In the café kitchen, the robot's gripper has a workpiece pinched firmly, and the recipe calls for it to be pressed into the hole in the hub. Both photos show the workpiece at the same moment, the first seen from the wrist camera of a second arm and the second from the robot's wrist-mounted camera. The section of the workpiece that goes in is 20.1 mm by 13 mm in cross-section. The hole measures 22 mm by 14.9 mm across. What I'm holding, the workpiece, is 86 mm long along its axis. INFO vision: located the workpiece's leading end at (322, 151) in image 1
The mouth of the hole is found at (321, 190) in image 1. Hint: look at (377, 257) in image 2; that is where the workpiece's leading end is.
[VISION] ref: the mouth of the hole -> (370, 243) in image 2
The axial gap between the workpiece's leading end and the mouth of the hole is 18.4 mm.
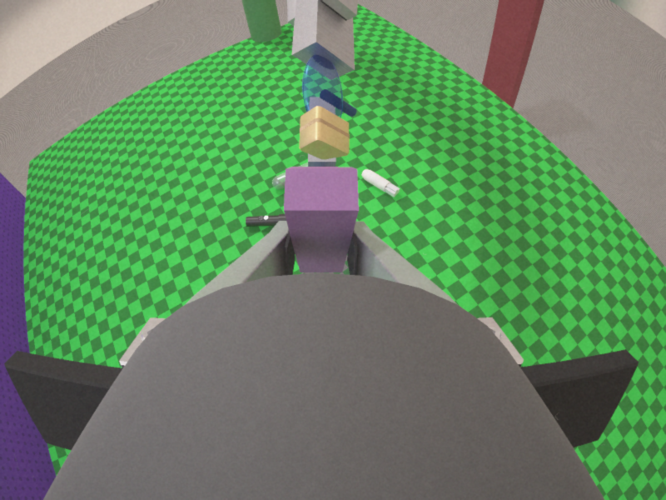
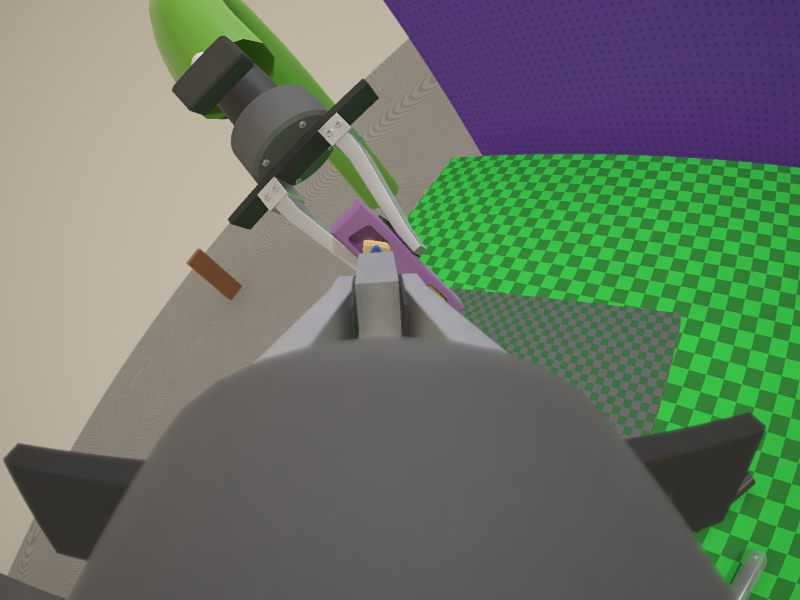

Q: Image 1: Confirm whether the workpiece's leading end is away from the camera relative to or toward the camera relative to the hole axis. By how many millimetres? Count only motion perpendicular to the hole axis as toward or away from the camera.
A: 3 mm away
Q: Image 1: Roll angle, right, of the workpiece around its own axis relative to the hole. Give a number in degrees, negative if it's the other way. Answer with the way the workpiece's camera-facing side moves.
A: -41
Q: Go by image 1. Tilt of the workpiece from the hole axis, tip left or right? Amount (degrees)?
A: 0 degrees
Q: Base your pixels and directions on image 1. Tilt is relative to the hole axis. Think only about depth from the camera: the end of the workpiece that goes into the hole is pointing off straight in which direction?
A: Away from the camera
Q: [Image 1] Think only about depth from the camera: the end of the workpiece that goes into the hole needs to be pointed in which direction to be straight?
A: Toward the camera
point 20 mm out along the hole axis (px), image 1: (322, 144)
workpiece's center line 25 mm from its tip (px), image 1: (323, 97)
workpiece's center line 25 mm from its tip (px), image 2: (377, 271)
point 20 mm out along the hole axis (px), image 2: (373, 254)
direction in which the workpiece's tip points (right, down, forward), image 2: [-0.06, -0.33, 0.94]
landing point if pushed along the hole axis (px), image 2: (373, 247)
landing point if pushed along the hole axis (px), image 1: (322, 193)
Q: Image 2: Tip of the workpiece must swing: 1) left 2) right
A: 1
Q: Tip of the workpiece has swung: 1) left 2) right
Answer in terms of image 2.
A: 2
